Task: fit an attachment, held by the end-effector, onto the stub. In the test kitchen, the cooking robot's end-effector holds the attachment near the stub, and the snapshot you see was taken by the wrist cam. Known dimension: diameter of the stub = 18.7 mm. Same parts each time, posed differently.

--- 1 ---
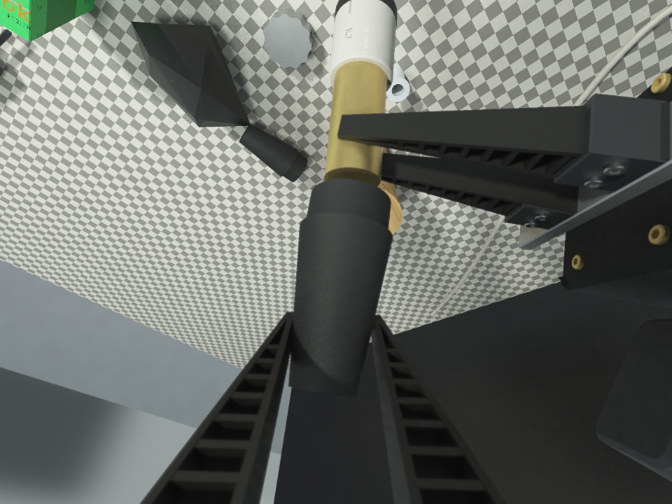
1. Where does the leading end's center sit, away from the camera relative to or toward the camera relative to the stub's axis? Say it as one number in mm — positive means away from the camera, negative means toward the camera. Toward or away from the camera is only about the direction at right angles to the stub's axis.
+3.1

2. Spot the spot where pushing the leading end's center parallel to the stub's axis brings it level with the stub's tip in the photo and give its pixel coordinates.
(352, 184)

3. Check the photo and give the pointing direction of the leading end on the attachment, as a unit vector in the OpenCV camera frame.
[0.14, -0.93, 0.34]

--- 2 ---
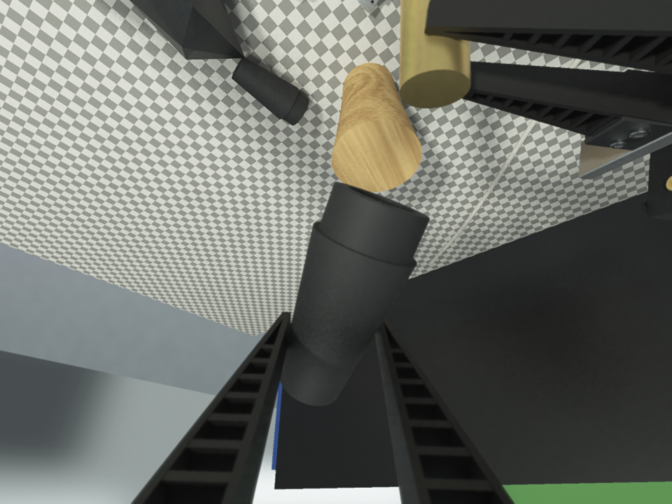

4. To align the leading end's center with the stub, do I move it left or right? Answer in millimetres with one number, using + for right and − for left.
+13.3

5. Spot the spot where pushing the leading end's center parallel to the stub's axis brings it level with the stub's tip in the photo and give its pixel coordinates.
(384, 90)

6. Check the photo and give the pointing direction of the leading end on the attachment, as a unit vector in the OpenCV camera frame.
[0.34, -0.91, -0.25]
